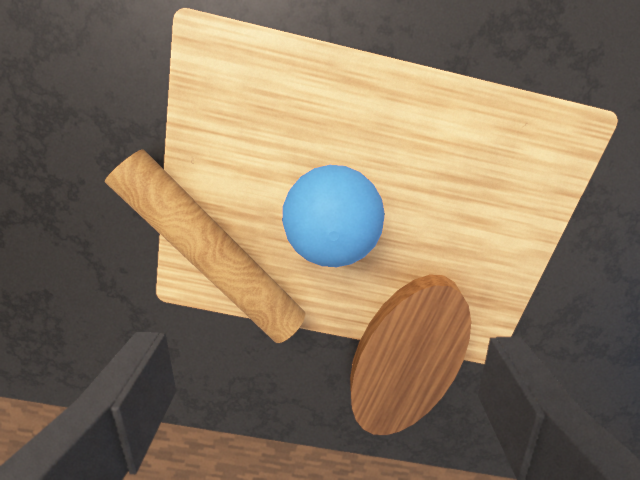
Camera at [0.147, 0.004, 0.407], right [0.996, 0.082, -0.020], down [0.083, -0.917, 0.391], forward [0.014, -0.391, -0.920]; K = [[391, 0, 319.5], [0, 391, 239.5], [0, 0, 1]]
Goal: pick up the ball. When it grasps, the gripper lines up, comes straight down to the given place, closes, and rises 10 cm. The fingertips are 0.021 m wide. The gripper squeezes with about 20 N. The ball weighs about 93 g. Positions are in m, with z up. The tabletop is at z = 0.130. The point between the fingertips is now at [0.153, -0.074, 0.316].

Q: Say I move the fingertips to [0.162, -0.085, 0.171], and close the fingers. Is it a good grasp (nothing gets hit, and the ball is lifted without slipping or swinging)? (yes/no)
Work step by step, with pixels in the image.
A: Open fingertips: [269, 225] and [410, 226]
Their height above the table: 0.041 m
Way in: clear.
The fingers overlap it by 0.026 m from their tips.
Width at the pads: 0.063 m
Once gripped, the pads press on it about 10° from head-on.
Weight: about 93 g
Center of mass: [333, 216], 0.003 m horizontally from the middle of where it's gripped
The pads can hold that.
Answer: yes

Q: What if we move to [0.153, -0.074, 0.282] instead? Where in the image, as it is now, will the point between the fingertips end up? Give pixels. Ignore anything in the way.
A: [326, 302]

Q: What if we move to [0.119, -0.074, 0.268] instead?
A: [242, 276]
